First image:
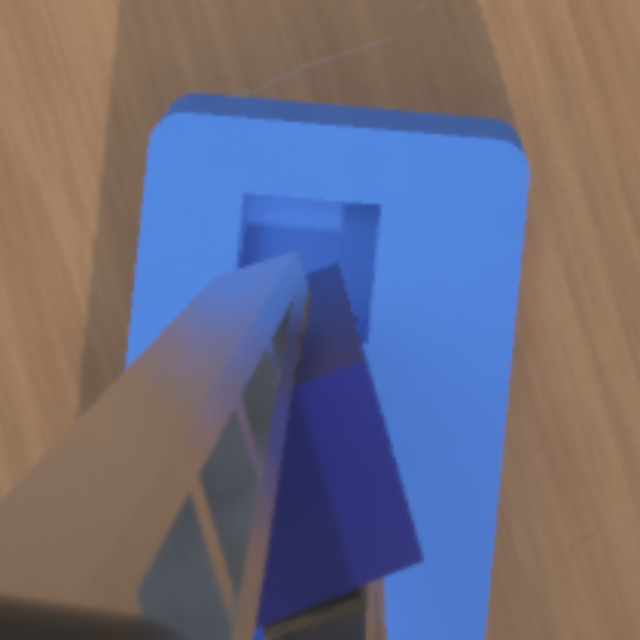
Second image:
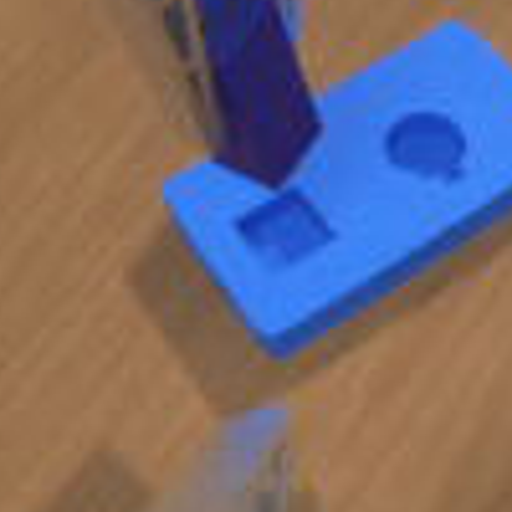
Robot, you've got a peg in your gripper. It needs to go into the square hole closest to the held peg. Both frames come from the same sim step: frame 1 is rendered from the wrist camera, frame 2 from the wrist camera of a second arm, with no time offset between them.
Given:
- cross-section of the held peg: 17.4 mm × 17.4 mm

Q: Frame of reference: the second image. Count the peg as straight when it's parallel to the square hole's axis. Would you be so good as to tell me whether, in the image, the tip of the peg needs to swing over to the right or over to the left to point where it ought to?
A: It needs to swing 8° over to the left.

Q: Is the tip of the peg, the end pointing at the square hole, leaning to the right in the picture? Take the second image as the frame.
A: Yes

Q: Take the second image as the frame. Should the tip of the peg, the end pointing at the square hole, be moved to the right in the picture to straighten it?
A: No

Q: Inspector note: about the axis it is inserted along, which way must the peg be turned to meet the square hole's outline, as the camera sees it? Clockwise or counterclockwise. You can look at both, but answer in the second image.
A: clockwise
